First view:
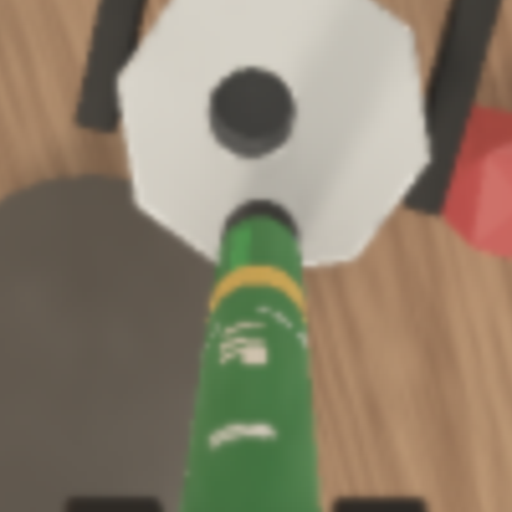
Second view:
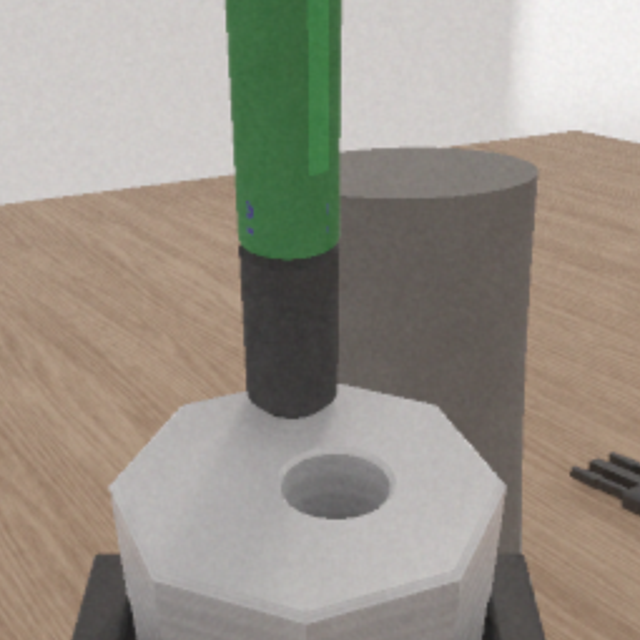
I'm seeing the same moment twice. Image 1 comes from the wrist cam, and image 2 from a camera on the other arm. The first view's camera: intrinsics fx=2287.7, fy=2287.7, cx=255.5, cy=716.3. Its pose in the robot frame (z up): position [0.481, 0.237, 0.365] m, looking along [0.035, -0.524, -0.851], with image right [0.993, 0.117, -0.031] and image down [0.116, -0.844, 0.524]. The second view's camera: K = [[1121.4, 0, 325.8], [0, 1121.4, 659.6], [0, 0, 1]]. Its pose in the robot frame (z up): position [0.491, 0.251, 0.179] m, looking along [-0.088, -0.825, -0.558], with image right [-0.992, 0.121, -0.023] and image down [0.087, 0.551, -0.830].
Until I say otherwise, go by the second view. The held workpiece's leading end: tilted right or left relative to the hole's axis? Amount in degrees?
0°
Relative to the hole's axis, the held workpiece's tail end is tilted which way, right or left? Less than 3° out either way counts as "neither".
neither
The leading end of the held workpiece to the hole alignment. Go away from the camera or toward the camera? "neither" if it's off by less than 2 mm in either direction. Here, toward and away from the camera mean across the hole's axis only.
toward
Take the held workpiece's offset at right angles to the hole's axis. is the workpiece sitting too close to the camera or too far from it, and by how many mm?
too far from the camera, 12 mm
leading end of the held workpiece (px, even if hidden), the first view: x=260, y=237
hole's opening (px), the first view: x=252, y=113
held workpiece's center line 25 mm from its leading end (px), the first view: x=258, y=276
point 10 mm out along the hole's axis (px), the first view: x=251, y=123
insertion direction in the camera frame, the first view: [0.01, -0.34, 0.94]
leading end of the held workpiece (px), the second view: x=292, y=399
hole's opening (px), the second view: x=335, y=481
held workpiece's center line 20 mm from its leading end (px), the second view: x=287, y=167
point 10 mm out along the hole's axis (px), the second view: x=336, y=371
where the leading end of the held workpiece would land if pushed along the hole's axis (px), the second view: x=292, y=401
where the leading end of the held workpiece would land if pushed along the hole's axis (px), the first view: x=260, y=237
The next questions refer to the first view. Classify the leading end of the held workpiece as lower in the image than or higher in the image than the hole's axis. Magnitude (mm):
12 mm lower
